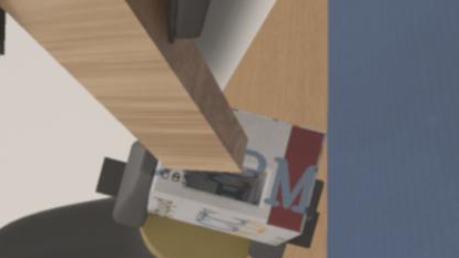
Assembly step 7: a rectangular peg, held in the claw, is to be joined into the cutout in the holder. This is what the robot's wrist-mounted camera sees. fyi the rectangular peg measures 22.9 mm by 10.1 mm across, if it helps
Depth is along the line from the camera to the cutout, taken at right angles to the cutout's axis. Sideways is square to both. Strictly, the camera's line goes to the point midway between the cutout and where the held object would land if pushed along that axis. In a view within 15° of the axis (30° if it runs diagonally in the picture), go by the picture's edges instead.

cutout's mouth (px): [227, 178]
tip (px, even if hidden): [206, 154]
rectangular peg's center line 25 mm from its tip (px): [178, 118]
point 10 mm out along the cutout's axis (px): [232, 170]
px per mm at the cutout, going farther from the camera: 3.1
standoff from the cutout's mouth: 14.1 mm
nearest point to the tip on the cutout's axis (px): [235, 166]
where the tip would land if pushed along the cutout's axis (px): [200, 167]

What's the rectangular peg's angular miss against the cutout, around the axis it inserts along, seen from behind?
4 degrees counterclockwise

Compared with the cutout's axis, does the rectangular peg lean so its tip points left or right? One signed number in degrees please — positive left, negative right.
-24
